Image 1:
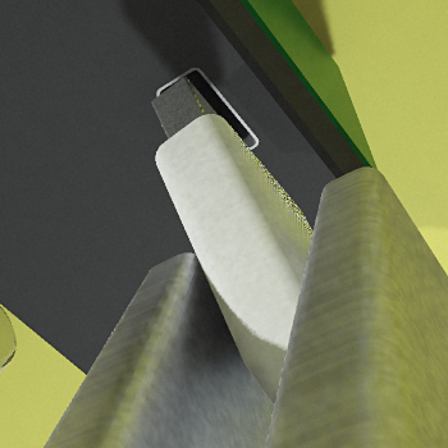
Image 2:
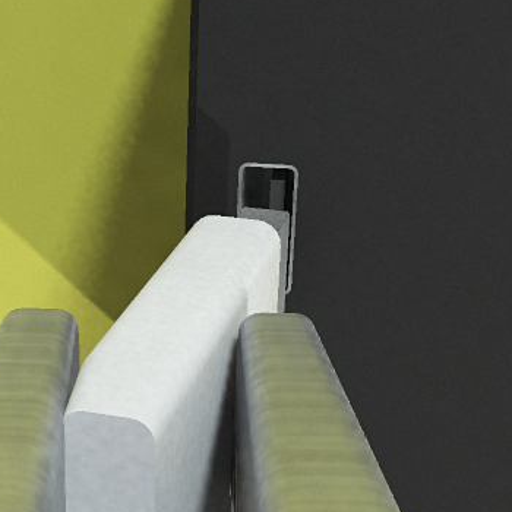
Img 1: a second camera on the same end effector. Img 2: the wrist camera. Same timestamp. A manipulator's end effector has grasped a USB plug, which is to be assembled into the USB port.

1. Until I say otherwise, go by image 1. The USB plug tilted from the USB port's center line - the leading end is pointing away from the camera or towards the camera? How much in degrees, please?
Away, 4 degrees
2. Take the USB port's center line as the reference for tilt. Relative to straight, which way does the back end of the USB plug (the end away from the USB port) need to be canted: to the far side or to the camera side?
Far side
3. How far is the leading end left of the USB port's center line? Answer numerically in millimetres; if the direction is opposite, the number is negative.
1.2
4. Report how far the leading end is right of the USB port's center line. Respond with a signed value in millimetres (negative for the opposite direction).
-1.2
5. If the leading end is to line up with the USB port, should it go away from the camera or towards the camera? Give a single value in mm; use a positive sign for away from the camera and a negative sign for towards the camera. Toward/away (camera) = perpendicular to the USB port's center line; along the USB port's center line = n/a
2.3
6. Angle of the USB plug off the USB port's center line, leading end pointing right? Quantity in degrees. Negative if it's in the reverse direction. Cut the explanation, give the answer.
-8
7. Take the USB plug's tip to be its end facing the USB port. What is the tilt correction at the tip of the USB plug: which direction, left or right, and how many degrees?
Right, 8°
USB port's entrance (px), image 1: (208, 118)
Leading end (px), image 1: (199, 125)
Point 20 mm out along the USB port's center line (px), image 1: (238, 239)
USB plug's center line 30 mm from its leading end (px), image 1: (287, 298)
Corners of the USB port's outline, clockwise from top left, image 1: (157, 92), (196, 68), (257, 142), (220, 164)
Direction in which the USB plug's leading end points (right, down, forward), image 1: [-0.32, -0.60, 0.73]
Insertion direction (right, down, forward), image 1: [-0.20, -0.68, 0.70]
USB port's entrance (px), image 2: (265, 230)
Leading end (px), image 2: (263, 269)
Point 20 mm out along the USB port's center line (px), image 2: (250, 308)
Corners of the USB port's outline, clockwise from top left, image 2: (242, 165), (295, 168), (287, 292), (237, 288)
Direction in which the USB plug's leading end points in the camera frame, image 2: [0.28, -0.42, 0.86]
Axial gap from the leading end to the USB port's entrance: 3.8 mm
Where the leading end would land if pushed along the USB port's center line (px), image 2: (266, 255)
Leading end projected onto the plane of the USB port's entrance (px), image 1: (194, 104)
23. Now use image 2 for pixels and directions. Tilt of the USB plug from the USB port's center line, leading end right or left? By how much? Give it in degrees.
Right, 9 degrees
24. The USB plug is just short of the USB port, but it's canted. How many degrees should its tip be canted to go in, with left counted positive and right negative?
+9°
